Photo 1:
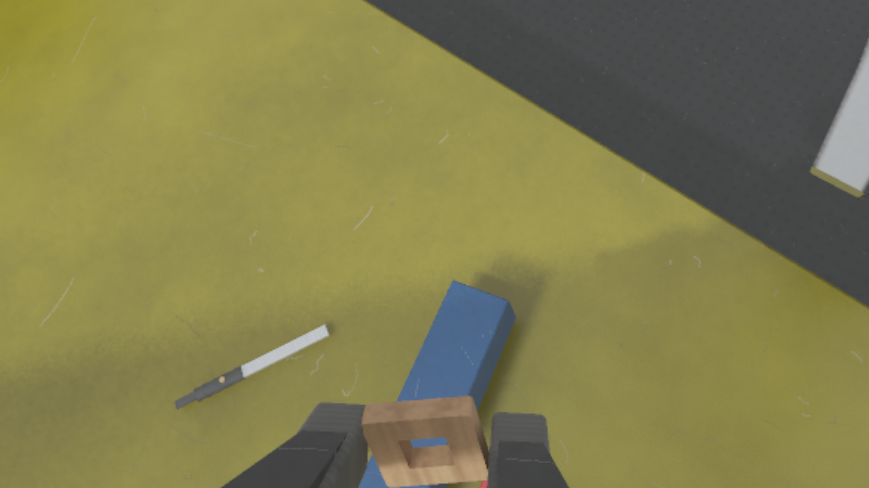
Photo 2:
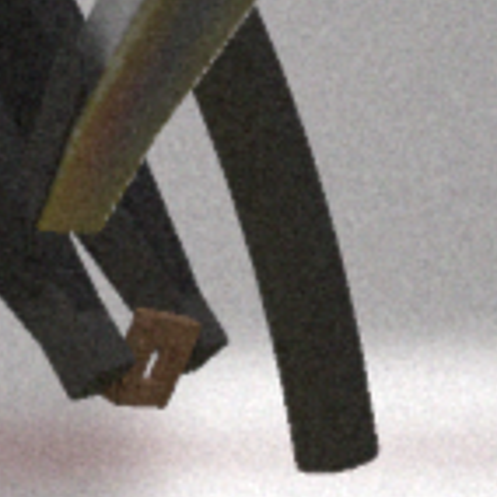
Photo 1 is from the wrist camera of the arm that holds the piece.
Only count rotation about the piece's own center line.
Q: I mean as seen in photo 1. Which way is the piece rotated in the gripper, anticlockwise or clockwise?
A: anticlockwise
